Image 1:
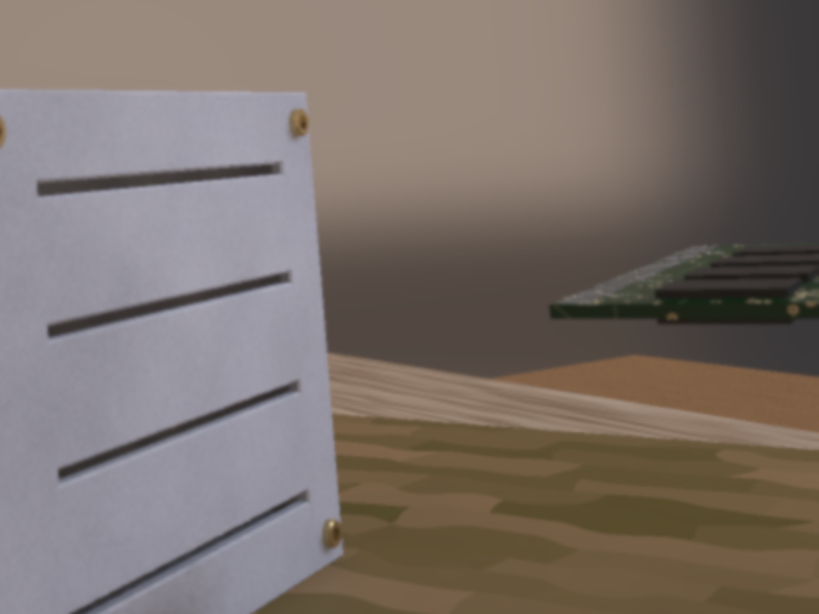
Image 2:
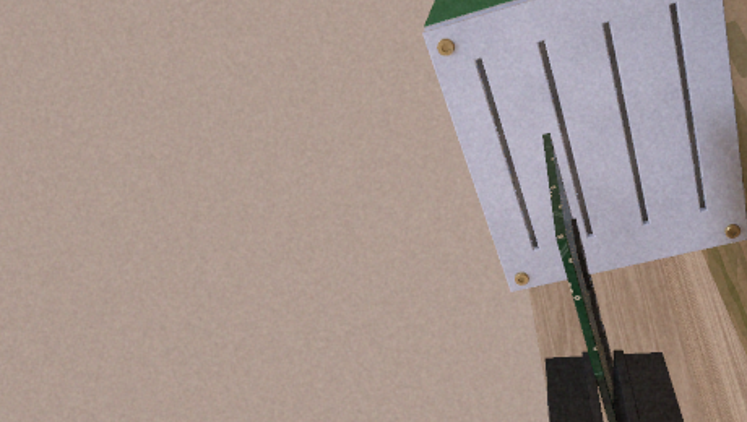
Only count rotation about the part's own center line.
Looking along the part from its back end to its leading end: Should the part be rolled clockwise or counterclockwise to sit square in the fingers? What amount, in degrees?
Clockwise, 11.4°

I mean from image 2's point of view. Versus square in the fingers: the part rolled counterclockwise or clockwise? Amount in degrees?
Counterclockwise, 11.4°

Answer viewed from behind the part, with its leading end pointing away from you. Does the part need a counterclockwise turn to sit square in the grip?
No
